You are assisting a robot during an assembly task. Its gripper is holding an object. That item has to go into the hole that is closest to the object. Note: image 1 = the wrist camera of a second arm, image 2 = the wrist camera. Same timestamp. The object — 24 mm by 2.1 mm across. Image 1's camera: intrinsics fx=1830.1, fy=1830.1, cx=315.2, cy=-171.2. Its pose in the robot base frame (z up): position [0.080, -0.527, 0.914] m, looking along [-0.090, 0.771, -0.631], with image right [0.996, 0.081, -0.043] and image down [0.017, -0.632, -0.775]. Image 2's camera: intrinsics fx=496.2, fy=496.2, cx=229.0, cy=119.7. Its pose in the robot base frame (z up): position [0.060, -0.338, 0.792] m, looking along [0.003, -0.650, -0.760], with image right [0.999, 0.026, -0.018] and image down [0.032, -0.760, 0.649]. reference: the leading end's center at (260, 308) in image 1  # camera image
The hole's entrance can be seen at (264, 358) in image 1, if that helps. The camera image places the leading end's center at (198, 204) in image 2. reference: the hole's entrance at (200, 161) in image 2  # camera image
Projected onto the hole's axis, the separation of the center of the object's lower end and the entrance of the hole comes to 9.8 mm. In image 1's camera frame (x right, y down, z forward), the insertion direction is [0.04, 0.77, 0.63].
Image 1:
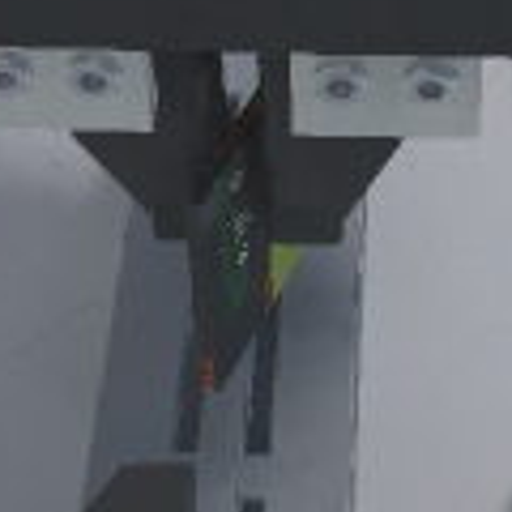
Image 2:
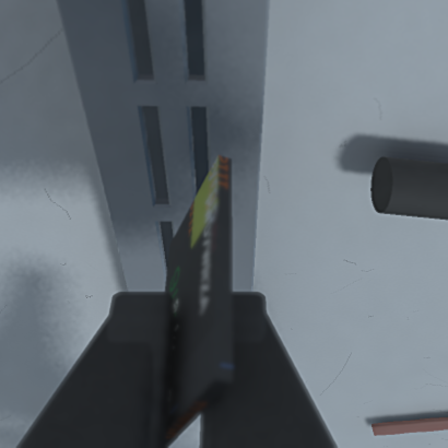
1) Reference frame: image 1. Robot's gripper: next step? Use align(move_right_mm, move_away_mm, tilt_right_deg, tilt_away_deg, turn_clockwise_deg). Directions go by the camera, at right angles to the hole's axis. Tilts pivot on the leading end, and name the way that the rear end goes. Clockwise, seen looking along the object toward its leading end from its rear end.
align(-0.2, 0.0, -1, 0, -22)
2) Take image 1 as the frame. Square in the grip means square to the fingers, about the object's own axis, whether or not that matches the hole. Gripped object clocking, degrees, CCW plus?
-22°
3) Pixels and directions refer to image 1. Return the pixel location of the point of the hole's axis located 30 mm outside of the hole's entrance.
(246, 193)
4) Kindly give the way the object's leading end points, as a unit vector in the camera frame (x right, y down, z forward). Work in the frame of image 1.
[0.03, 0.77, 0.63]
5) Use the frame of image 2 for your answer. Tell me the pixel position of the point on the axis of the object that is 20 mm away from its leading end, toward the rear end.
(190, 321)
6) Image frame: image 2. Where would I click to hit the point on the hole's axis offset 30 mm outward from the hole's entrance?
(186, 323)
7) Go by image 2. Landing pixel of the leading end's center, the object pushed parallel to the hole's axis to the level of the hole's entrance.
(201, 161)
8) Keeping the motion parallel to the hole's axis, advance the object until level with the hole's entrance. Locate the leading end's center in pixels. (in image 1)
(265, 358)
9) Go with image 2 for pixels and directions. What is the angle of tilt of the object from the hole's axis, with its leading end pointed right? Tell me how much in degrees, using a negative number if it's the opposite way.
-1
